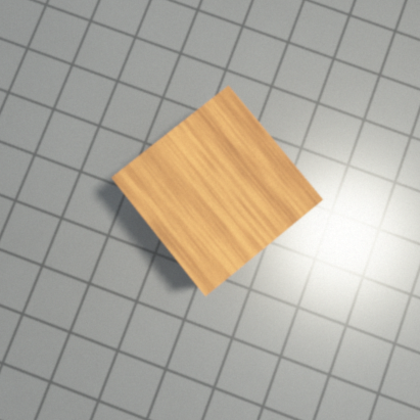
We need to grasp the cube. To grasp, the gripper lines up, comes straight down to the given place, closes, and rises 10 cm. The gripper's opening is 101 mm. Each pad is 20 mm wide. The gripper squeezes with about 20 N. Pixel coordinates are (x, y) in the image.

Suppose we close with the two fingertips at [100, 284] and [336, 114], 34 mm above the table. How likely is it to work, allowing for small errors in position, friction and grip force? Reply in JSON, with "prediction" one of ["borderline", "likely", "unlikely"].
{"prediction": "likely"}
